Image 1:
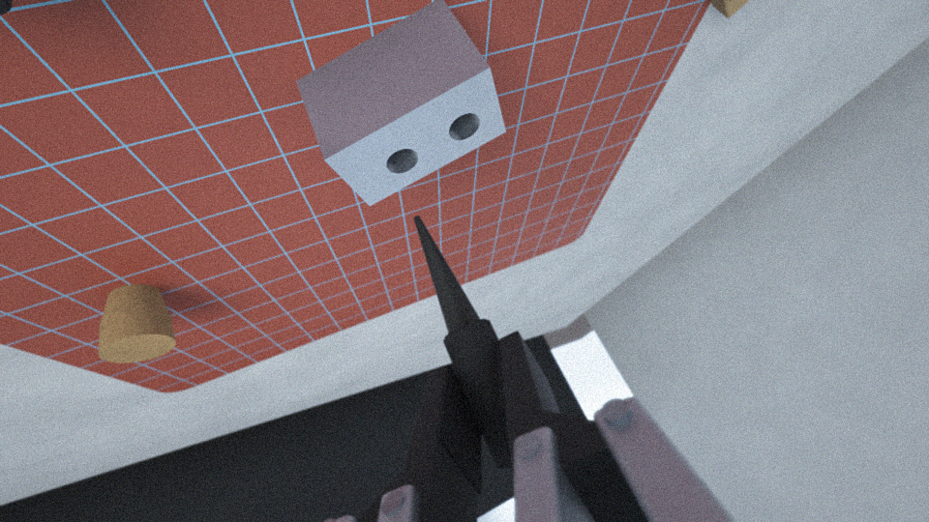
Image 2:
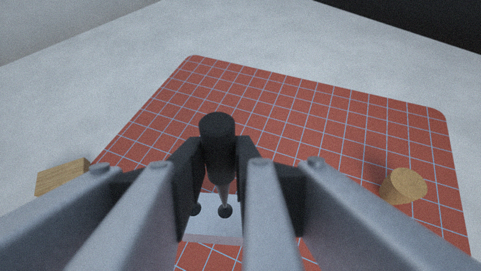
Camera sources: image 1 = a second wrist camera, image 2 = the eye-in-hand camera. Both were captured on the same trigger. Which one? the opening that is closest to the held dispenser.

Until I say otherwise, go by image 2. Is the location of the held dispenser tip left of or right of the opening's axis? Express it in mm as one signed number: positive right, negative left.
+0.7
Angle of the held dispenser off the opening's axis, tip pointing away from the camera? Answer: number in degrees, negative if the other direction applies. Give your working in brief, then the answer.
Tip at (224,206)
50 mm back along its center line: (220,159)
If it were straight, that would be at (214,172)
The difference has a component of 11.6 px away from the camera
At about 1.91 px/mm, that's 11.6 / 1.91 = 6.1 mm
Its rear end leans asin(6.1 / 50) = 7° that way, so its tip points toward the camera
Answer: -7
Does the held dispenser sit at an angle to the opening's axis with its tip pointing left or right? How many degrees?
Left, 5°
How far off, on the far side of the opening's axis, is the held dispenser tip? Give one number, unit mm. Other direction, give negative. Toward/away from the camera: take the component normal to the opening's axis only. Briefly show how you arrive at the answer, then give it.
Image 2: tip at (224,206), opening at (225,210)
Image 1: tip at (416,217), opening at (402,161)
Let g be the gap along the axis, d the offset away from image 2's camera, and s the offset to the right in image 2
s ≈ 0.7 mm
In image 2 it looks 2.3 mm out along the axis: 0.29 g + 0.96 d - 0.01 s = 2.3
In image 1 it looks 16.8 mm out along the axis: 0.76 g + 0.56 d + 0.33 s = 16.8
Solving: g = 25.8 mm, d = -5.4 mm
Answer: -5.4
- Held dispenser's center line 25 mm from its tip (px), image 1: (448,289)
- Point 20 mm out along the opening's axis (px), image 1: (423,205)
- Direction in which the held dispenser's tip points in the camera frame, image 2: [-0.01, 0.69, 0.72]
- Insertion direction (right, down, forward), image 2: [0.03, 0.58, 0.81]
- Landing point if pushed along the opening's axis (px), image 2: (228,217)
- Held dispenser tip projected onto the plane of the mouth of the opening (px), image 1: (389,157)
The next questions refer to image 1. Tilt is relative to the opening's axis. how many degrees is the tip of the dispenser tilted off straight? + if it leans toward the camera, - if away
+9°
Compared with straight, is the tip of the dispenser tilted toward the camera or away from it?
The tip is tilted 9° toward the camera.
